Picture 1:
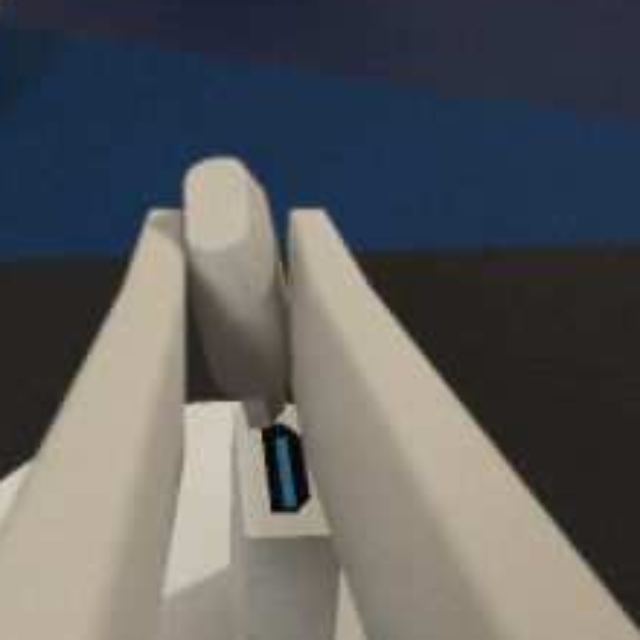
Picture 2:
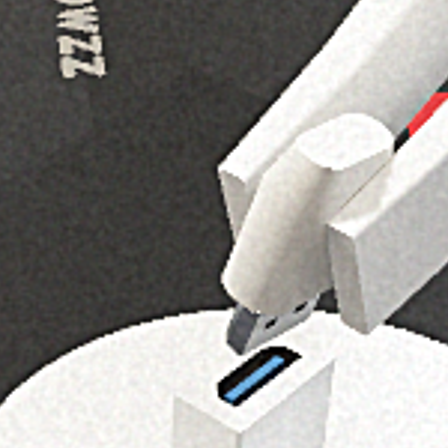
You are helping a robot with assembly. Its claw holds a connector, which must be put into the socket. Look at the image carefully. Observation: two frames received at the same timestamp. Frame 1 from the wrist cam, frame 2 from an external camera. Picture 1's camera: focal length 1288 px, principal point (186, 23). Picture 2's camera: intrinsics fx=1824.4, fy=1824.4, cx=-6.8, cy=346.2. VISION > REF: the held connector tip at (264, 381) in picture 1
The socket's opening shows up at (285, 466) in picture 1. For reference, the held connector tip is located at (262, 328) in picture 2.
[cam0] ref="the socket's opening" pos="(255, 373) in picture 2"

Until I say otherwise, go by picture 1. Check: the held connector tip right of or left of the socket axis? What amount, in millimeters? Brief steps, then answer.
Tip at (264, 381), socket at (285, 466)
Gap along the axis ≈ 11.3 mm
Pushed straight in, it lands at (261, 447)
Its miss has a component of 24.7 px left
Scale that way ≈ 7.93 px/mm
Offset = 24.7 / 7.93 = 3.1 mm
So: left, 3.1 mm

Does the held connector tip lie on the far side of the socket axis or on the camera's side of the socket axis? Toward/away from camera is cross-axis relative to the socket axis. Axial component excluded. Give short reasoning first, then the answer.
Picture 1: tip at (264, 381), socket at (285, 466)
Picture 2: tip at (262, 328), socket at (255, 373)
Let g be the gap along the axis, d the offset away from picture 1's camera, and s the offset to the right in picture 1
s ≈ -3.1 mm
In picture 1 it looks 9.8 mm out along the axis: 0.69 g + 0.73 d + 0.01 s = 9.8
In picture 2 it looks 5.8 mm out along the axis: 0.76 g - 0.48 d + 0.44 s = 5.8
Solving: g = 11.2 mm, d = 2.9 mm
So: far side

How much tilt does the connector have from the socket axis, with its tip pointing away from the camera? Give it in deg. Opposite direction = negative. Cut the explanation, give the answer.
9

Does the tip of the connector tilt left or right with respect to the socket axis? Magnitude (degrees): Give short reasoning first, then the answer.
Tip at (264, 381)
30 mm back along its center line: (218, 208)
If it were straight, that would be at (271, 179)
The difference has a component of 51.4 px left
At about 8.98 px/mm, that's 51.4 / 8.98 = 5.7 mm
Its top leans asin(5.7 / 30) = 11° that way, so its tip points right
So: right, 11°

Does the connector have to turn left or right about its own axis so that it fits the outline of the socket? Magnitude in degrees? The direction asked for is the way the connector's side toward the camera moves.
right, 2°
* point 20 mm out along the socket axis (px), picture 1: (291, 343)
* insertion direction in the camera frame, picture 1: [0.00, 0.89, 0.47]
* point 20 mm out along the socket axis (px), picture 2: (265, 255)
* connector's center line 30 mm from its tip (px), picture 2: (342, 146)
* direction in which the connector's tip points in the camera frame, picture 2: [-0.22, 0.71, 0.67]
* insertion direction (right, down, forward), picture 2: [0.02, 0.77, 0.64]
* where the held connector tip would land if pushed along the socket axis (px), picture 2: (256, 393)
